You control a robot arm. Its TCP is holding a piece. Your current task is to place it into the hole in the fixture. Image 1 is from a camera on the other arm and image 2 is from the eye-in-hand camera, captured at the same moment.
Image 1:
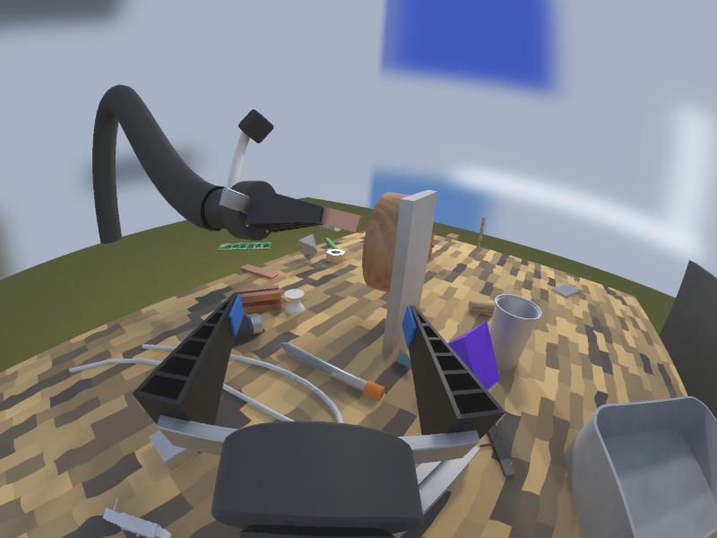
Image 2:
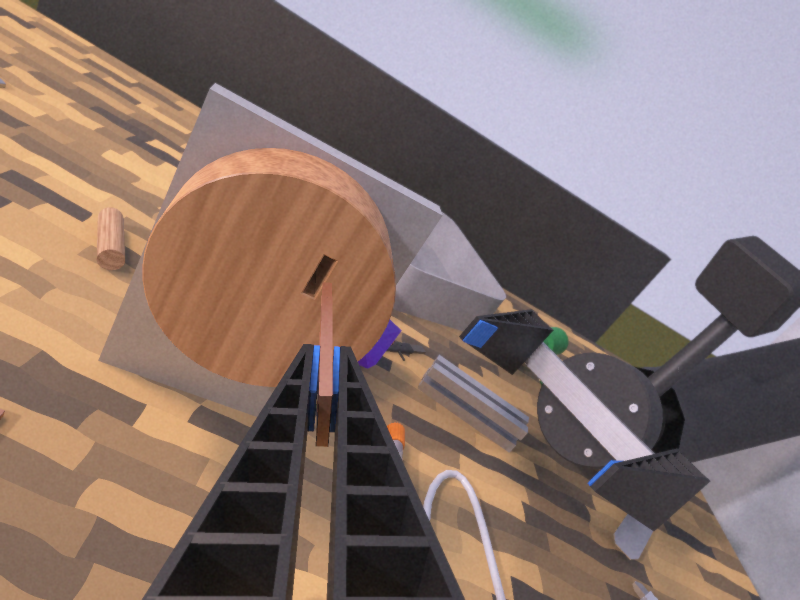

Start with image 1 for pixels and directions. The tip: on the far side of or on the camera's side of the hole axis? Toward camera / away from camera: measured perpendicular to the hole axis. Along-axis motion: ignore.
camera's side
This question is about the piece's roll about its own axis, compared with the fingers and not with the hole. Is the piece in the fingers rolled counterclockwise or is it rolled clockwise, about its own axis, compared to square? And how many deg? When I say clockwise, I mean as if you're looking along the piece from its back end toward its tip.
0°
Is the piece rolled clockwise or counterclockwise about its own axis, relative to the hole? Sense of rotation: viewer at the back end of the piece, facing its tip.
counterclockwise
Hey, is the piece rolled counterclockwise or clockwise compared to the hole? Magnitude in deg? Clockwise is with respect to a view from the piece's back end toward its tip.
24° counterclockwise
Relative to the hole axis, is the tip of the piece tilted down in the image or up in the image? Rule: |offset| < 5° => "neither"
neither
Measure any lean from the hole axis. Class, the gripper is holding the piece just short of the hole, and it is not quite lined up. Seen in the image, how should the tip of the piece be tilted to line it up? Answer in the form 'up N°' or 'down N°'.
up 4°
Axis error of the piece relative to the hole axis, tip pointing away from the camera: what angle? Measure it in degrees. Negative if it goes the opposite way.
0
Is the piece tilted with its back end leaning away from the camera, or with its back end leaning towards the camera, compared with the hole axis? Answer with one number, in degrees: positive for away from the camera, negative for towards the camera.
0
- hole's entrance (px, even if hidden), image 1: [378, 229]
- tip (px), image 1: [358, 224]
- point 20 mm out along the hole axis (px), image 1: [358, 225]
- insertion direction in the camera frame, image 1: [0.91, 0.23, -0.35]
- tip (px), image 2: [326, 303]
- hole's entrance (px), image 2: [319, 277]
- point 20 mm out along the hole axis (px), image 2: [316, 306]
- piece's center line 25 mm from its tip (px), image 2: [325, 342]
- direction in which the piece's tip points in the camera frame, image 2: [-0.11, -0.46, 0.88]
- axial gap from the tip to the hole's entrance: 18.8 mm
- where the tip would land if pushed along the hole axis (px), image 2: [327, 276]
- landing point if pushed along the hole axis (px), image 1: [378, 227]
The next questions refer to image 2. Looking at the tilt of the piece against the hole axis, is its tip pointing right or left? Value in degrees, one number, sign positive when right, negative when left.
-1
